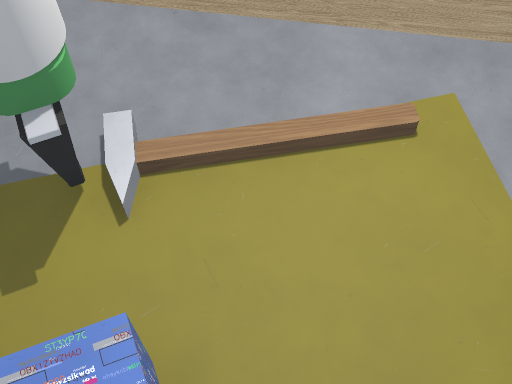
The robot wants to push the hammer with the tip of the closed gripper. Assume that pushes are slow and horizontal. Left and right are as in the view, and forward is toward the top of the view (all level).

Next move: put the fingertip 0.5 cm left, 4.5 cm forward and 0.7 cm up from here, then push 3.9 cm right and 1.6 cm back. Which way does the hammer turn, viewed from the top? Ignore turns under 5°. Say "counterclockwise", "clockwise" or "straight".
straight
